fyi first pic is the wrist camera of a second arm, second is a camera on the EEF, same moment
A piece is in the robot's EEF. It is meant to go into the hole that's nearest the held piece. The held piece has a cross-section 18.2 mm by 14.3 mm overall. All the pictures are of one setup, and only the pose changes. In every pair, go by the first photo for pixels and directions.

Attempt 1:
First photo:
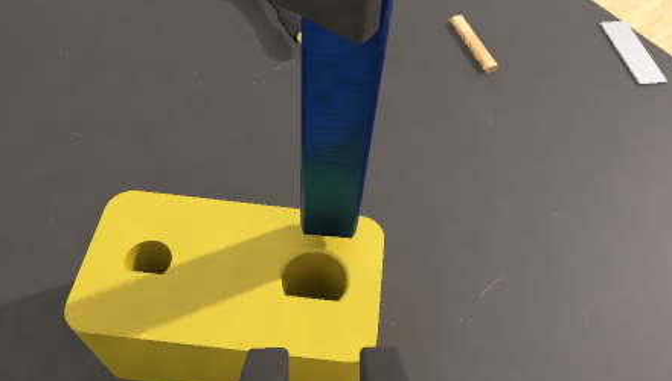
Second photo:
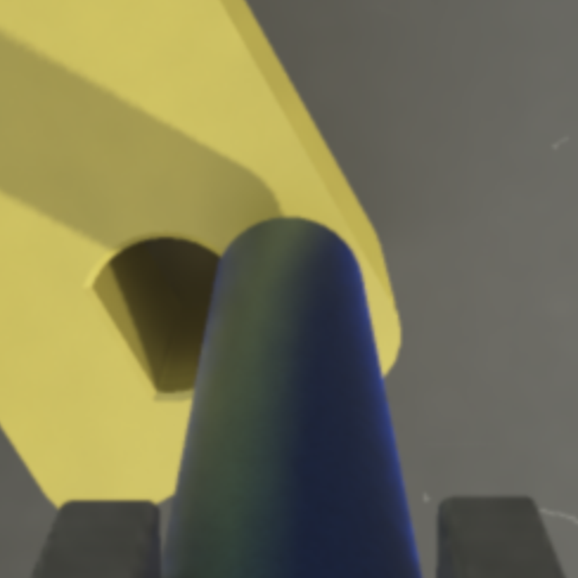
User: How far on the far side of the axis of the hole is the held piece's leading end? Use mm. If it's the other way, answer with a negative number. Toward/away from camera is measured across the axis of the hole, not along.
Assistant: +16
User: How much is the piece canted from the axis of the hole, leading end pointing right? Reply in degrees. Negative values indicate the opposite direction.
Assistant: -1
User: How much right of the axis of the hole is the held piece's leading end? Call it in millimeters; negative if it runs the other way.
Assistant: +4
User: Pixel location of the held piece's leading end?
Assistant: (329, 222)
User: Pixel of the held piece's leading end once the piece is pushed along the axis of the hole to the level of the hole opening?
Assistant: (328, 236)
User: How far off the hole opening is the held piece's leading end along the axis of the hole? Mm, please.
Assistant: 8 mm

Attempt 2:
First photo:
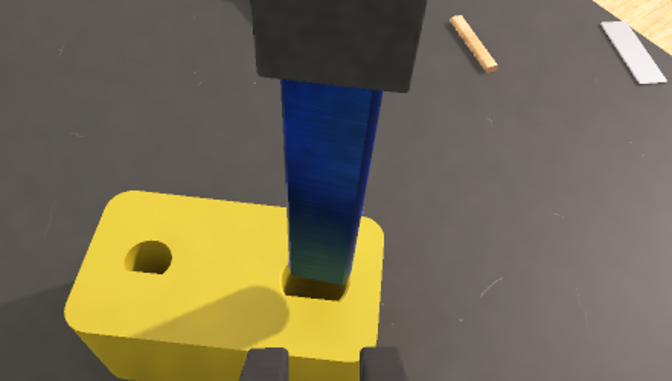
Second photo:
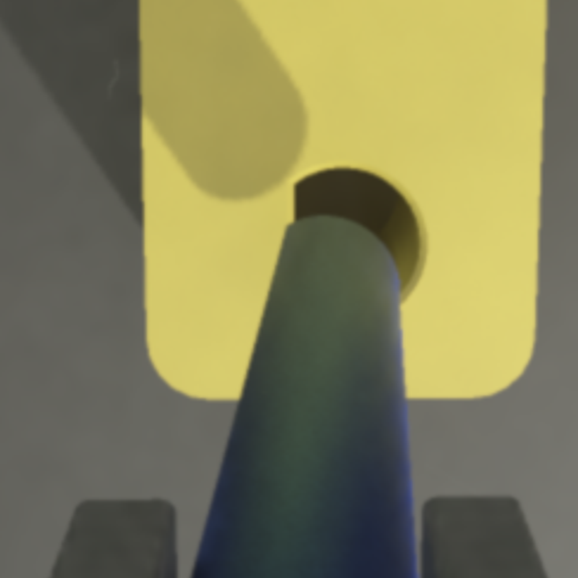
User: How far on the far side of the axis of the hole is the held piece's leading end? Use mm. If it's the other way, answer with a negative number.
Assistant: -3
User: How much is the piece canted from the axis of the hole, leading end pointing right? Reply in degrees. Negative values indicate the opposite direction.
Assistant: -1
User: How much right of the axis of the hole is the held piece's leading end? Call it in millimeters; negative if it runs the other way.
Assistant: +2
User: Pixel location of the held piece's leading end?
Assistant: (320, 264)
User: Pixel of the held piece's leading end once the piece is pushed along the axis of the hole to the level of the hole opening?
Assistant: (319, 286)
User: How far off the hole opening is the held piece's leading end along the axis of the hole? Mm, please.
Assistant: 14 mm

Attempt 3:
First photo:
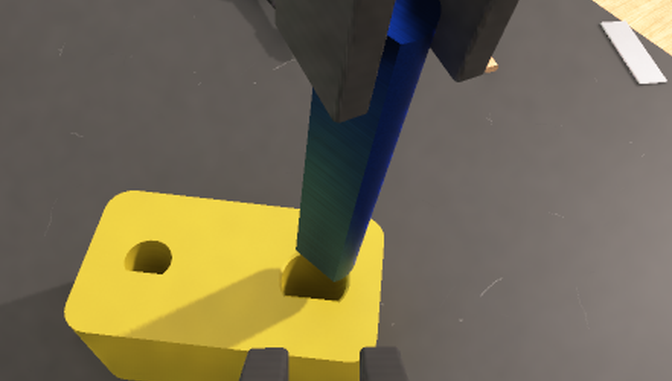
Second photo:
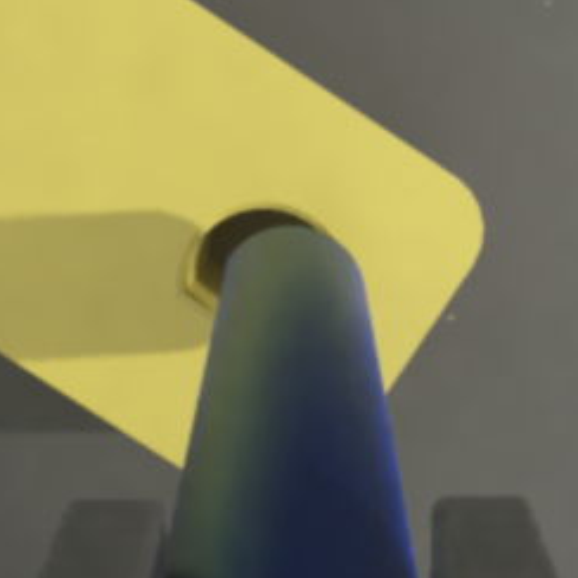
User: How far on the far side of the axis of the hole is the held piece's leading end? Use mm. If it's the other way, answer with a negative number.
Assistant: +2
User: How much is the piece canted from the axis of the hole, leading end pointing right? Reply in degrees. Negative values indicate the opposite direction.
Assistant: -4
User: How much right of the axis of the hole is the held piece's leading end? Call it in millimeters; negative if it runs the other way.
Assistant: +3
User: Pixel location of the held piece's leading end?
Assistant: (325, 254)
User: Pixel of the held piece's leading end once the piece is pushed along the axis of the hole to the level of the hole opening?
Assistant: (324, 273)
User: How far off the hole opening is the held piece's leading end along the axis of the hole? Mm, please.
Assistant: 12 mm
